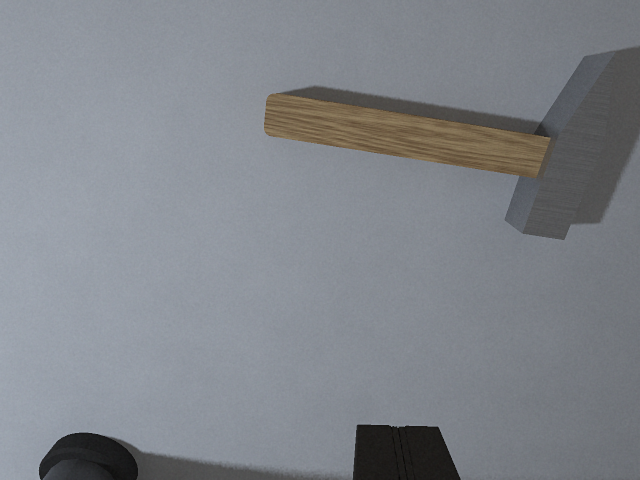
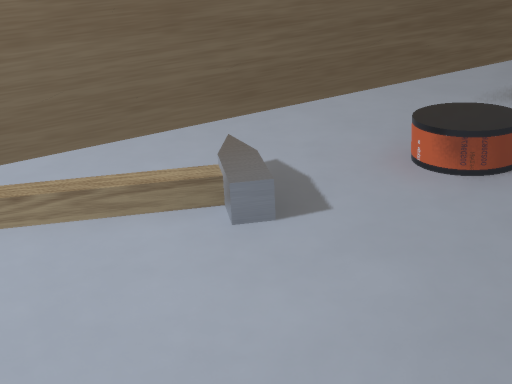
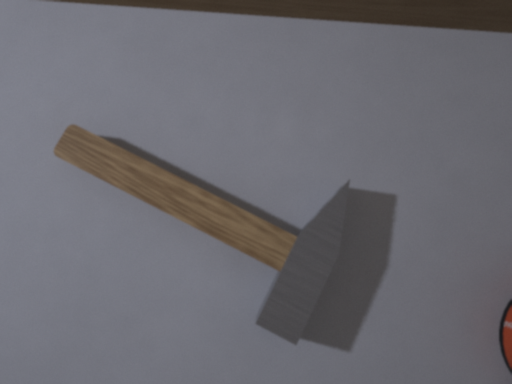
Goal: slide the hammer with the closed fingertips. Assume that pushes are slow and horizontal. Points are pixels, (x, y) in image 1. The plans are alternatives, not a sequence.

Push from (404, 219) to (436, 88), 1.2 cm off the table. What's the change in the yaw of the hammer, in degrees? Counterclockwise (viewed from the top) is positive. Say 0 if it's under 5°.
-32

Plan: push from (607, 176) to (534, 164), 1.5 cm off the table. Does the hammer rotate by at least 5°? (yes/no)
no
